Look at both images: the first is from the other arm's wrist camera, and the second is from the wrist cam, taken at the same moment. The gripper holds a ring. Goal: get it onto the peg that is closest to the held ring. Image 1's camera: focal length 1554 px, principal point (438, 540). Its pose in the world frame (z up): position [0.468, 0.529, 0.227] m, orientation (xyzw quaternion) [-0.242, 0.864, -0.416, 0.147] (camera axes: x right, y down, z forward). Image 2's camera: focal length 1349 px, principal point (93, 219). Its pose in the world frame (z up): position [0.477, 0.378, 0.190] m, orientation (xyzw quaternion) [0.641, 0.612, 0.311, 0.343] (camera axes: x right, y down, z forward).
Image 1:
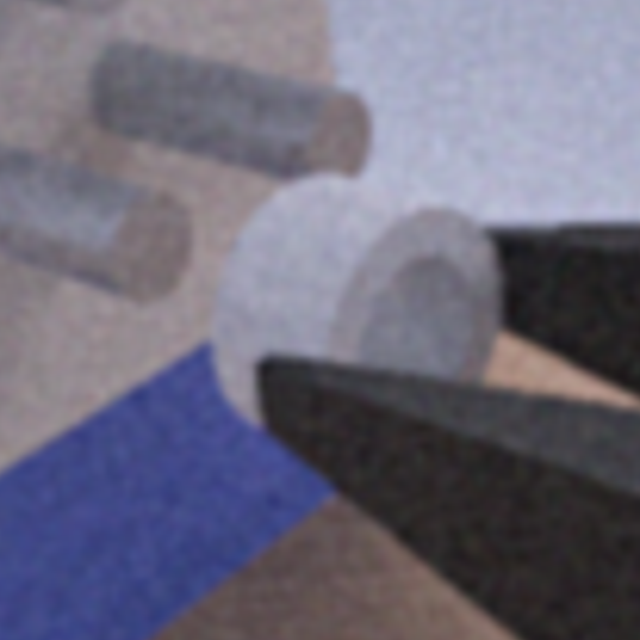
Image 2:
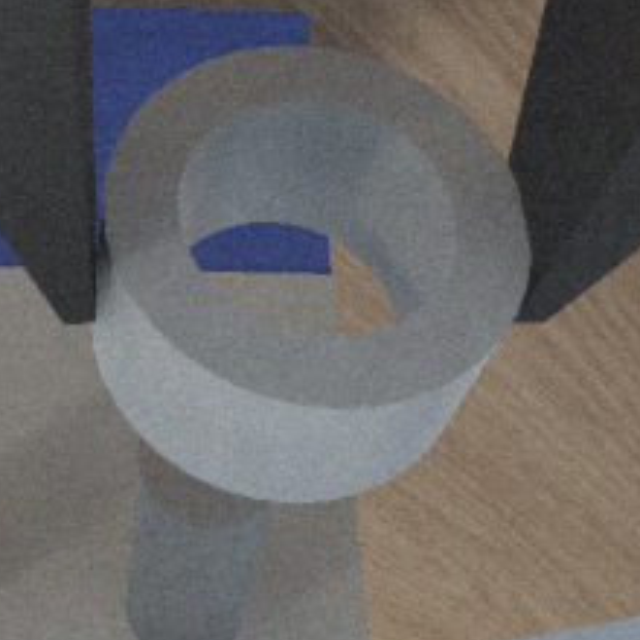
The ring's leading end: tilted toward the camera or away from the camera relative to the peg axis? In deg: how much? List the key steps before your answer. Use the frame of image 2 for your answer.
If it were straight, the ring would be seen about 31° from end-on
It's seen about 30° from end-on
Its rear end leans 31 - 30 = 1° toward the camera, so its leading end points away from the camera
Answer: away, 1°

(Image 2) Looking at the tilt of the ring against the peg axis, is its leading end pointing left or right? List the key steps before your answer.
Leading end at (277, 325)
10 mm back along its center line: (296, 270)
If it were straight, that would be at (291, 266)
The difference has a component of 6.1 px right
At about 11.62 px/mm, that's 6.1 / 11.62 = 0.5 mm
Its rear end leans asin(0.5 / 10) = 3° that way, so its leading end points left
Answer: left
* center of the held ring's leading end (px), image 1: (306, 305)
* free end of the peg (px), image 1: (154, 248)
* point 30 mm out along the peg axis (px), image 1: (311, 300)
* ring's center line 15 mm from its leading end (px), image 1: (392, 333)
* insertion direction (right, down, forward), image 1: [-0.80, -0.33, 0.50]
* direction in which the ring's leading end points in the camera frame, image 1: [-0.77, -0.33, 0.54]
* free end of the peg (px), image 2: (210, 458)
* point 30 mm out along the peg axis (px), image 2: (234, 323)
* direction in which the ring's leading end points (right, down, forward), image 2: [-0.05, 0.54, 0.84]
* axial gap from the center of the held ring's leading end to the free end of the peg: 32.6 mm
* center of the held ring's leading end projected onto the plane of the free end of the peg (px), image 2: (244, 472)
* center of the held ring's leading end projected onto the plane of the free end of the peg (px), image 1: (134, 248)

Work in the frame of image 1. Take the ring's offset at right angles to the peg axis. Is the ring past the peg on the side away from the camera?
No

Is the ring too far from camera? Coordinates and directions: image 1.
No
